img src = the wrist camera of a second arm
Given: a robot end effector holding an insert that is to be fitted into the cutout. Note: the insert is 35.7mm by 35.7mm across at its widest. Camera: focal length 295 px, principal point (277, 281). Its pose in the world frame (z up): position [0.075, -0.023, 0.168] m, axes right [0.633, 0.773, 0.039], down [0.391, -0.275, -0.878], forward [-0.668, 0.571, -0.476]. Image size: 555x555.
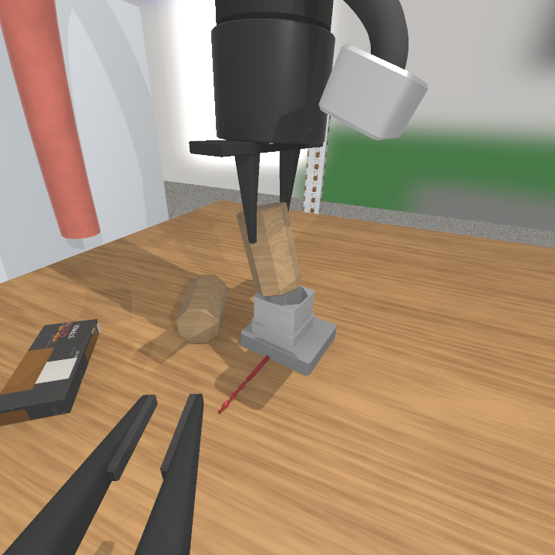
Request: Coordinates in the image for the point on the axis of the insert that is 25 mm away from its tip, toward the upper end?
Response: (272, 258)
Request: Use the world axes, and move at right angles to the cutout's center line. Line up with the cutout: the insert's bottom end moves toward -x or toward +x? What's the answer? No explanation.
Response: +x
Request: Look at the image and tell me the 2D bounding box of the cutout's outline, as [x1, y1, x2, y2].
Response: [262, 282, 307, 305]
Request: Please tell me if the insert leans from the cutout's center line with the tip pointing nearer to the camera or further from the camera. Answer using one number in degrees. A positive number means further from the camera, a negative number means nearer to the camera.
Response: -6.9
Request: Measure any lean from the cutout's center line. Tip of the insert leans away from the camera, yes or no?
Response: No
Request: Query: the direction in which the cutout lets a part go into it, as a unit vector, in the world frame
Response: [0.00, 0.00, -1.00]
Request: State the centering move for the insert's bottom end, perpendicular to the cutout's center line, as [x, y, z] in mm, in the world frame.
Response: [2.8, 4.5, 0.0]
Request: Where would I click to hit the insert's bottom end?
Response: (279, 287)
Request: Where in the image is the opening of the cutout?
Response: (284, 293)
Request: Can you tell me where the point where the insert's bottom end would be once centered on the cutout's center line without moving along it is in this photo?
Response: (285, 287)
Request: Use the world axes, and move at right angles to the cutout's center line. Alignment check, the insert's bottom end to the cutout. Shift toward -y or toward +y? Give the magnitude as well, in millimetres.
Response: 4.5 mm +y
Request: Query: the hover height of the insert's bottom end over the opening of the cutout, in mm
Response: 6.0
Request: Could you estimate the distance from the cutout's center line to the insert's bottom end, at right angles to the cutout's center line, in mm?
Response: 5.3
